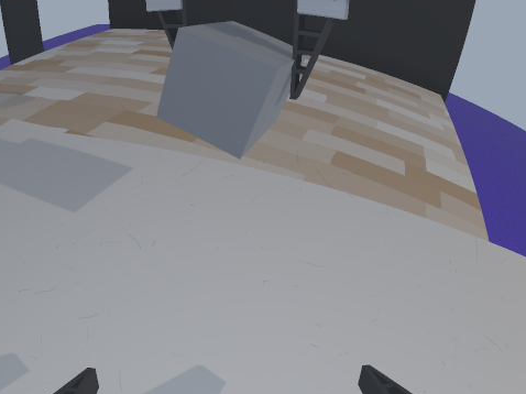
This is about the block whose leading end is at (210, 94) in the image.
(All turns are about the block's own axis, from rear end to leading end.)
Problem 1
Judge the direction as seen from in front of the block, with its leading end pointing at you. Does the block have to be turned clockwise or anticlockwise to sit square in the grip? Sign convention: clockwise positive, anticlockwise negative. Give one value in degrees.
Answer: -19
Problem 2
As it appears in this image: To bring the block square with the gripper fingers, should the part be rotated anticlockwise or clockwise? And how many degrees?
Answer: 19° anticlockwise
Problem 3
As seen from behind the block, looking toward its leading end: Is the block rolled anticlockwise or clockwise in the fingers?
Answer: Anticlockwise
